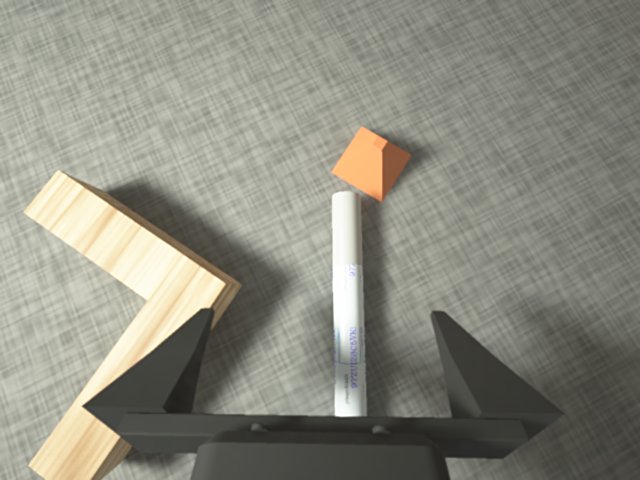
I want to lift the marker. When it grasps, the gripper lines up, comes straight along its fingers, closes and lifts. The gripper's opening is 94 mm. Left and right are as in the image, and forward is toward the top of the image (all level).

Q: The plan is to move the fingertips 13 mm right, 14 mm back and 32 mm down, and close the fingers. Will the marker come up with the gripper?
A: Yes.

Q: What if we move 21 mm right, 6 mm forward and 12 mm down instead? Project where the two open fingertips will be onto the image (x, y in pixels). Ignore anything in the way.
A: (268, 294) and (467, 297)

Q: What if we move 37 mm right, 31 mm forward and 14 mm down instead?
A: (302, 244) and (493, 246)

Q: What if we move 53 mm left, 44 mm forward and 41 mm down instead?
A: (153, 229) and (312, 230)
